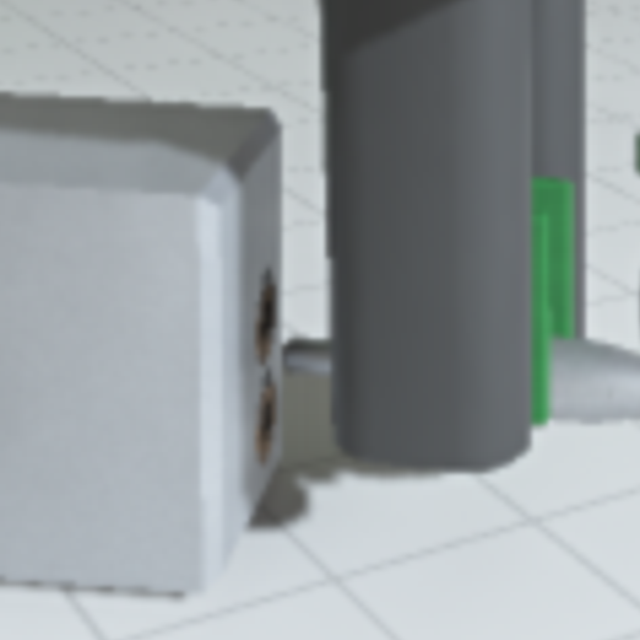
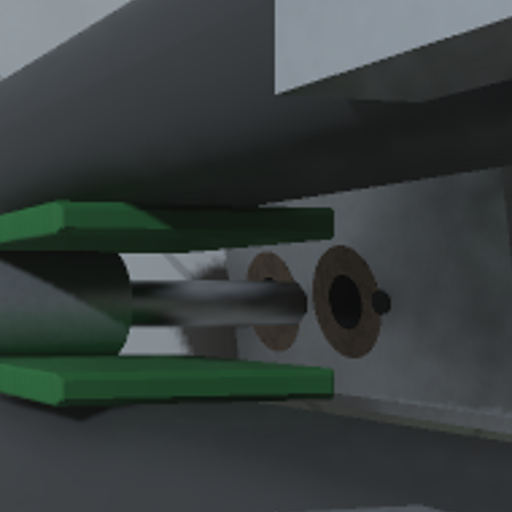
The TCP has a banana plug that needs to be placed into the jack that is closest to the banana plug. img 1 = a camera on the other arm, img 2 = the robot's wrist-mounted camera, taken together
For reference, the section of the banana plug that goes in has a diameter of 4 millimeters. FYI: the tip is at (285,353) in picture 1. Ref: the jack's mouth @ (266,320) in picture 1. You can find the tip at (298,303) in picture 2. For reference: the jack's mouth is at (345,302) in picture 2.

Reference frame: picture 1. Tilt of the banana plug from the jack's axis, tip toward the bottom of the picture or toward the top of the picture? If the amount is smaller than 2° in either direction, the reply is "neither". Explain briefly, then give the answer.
Tip at (285,353)
30 mm back along its center line: (551,378)
If it were straight, that would be at (557,371)
The difference has a component of 6.6 px toward the bottom of the picture
At about 9.37 px/mm, that's 6.6 / 9.37 = 0.7 mm
Its rear end leans asin(0.7 / 30) = 1° that way, so its tip points toward the top of the picture
Answer: neither

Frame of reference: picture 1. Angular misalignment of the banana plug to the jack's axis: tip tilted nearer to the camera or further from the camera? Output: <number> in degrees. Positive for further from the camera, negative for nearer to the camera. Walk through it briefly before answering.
If it were straight, the banana plug would be seen about 78° from end-on
It's seen about 70° from end-on
Its rear end leans 78 - 70 = 8° nearer to the camera, so its tip points further from the camera
Answer: 8

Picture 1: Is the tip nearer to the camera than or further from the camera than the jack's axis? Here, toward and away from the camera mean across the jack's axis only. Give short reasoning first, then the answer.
Picture 1: tip at (285,353), jack at (266,320)
Picture 2: tip at (298,303), jack at (345,302)
Let g be the gap along the axis, d the offset away from picture 1's camera, and s the offset downward in picture 1
s ≈ 3.5 mm
In picture 1 it looks 2.4 mm out along the axis: 0.98 g + 0.21 d = 2.4
In picture 2 it looks -0.5 mm across the axis (down is positive): 0.87 d - 0.49 s = -0.5
Solving: g = 2.1 mm, d = 1.4 mm
Answer: Further

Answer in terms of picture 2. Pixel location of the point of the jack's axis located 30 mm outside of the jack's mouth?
(12,355)

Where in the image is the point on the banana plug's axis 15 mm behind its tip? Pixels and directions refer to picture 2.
(142,303)

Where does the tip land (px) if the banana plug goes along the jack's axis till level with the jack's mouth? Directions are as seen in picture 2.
(320,300)

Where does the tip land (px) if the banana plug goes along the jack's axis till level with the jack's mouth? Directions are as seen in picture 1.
(265,352)
